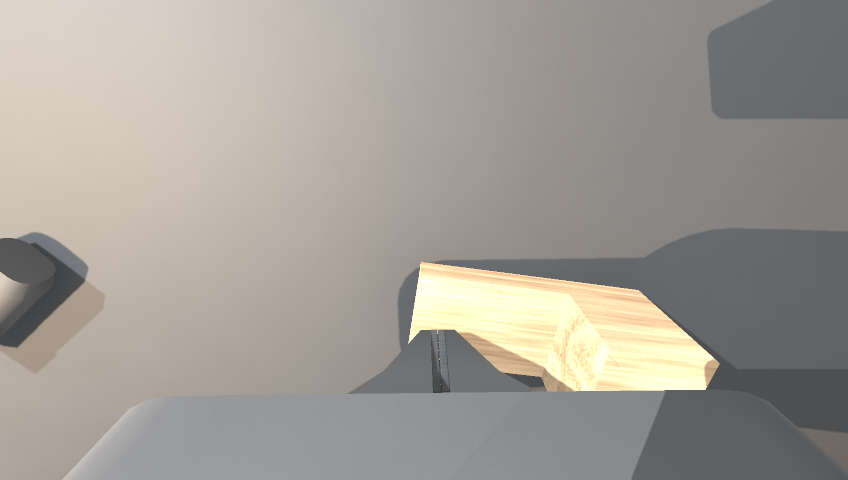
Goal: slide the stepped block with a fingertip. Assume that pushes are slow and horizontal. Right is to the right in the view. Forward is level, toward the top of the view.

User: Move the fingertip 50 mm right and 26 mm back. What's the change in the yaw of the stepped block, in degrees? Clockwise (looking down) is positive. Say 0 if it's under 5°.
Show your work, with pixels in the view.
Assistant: The push goes from [437, 334] to [570, 391].
In the view, it goes mostly right.
The center of mass is at [568, 348].
The push's line passes below the center of mass.
Pushing right, below the center of mass, turns it counterclockwise.
Answer: -20
